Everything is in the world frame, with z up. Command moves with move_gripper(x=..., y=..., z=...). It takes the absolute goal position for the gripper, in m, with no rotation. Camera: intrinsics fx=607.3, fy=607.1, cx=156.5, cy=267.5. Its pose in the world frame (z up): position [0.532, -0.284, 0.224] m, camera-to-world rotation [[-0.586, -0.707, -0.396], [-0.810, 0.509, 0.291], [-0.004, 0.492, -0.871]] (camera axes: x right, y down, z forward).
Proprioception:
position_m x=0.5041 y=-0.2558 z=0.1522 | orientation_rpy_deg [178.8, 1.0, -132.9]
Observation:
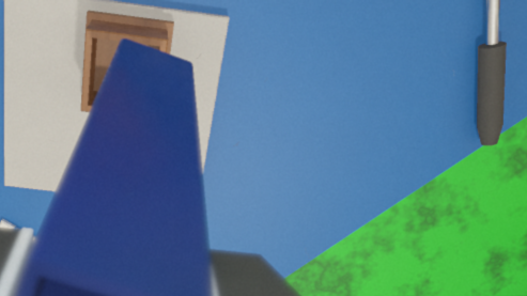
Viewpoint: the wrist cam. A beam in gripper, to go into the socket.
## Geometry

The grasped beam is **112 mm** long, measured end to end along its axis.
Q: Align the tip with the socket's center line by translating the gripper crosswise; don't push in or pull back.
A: move_gripper(x=0.5059, y=-0.2475, z=0.1522)
